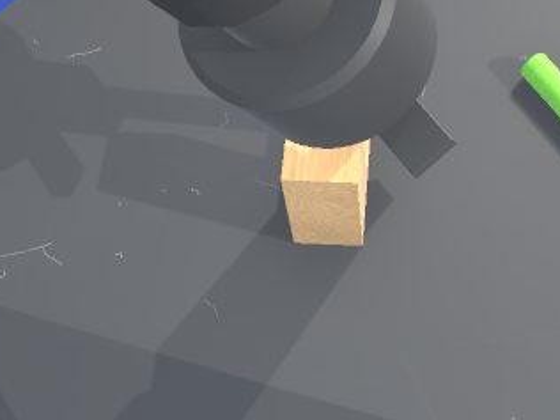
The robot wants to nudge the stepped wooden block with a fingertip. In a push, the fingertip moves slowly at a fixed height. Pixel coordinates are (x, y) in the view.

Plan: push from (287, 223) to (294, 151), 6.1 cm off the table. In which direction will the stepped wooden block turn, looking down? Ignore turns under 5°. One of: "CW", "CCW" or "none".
CW

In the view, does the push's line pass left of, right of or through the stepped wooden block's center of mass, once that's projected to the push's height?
Left of it

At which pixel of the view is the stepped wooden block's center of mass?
(329, 172)
